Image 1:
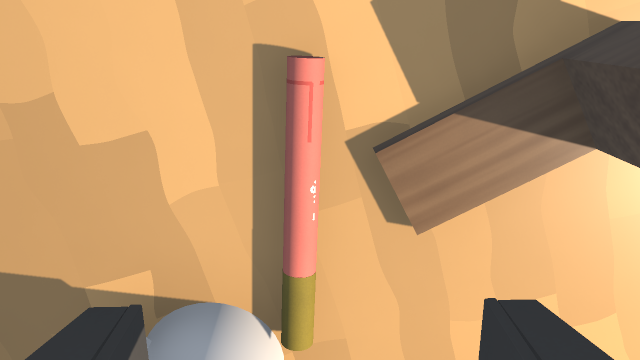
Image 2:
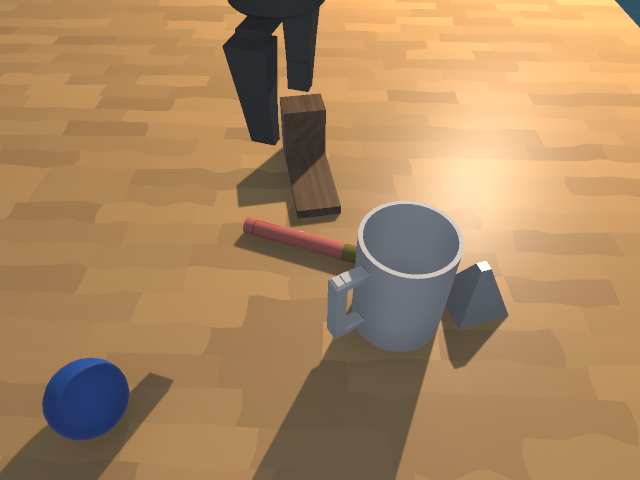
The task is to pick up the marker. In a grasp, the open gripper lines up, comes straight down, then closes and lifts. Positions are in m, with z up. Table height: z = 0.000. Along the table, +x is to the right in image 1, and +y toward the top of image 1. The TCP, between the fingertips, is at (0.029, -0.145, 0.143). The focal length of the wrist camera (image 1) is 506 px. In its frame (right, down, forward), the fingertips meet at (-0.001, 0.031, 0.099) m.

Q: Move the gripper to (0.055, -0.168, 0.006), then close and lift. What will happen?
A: A finger hits the marker on the way in.

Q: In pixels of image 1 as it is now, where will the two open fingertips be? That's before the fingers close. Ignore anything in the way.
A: (299, 209) and (437, 207)

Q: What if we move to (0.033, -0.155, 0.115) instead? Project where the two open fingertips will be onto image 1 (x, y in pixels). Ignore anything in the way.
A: (203, 311) and (457, 306)

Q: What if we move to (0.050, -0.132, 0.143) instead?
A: (254, 282) and (597, 277)

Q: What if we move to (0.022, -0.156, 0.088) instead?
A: (185, 267) and (398, 263)
